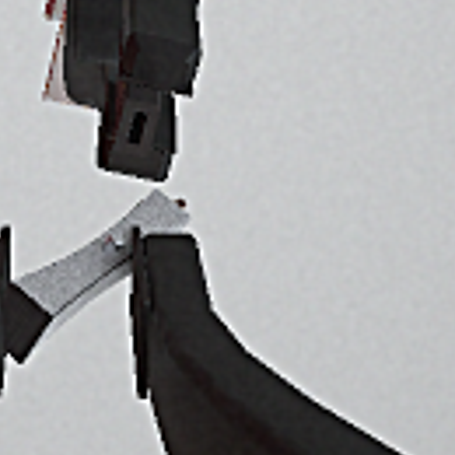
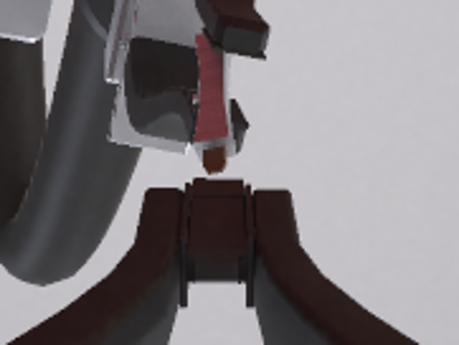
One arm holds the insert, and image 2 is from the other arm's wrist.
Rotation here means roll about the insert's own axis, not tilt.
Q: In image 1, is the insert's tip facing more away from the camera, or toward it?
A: Away
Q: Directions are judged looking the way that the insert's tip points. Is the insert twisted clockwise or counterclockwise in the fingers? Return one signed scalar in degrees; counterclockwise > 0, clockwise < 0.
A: -31.2
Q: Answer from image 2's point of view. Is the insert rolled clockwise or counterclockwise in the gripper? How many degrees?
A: 31.2° counterclockwise
